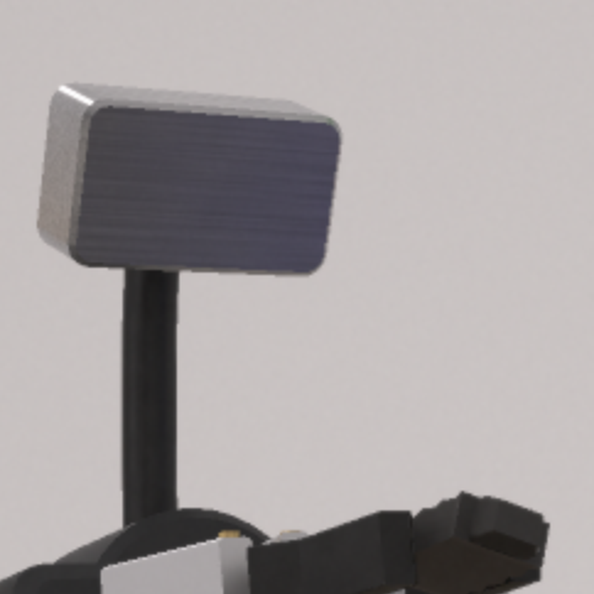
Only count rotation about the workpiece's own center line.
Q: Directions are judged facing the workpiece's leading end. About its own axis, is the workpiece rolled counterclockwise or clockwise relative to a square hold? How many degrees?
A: 19° clockwise
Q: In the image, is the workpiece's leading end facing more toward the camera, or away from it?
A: toward
